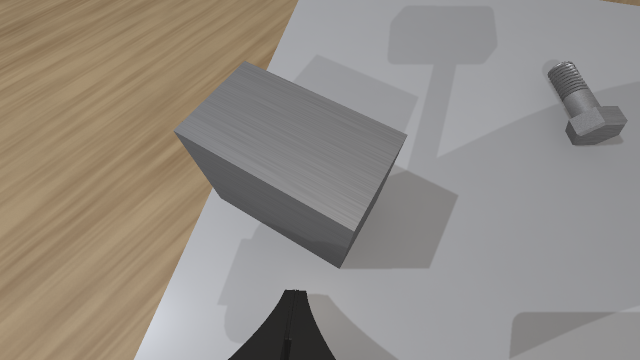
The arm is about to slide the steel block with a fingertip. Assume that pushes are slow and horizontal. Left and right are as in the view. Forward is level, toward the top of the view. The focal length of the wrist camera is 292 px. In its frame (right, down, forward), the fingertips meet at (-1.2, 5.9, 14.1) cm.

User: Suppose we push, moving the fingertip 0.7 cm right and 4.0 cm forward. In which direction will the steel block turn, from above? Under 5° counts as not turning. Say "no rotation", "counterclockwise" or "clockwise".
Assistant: counterclockwise
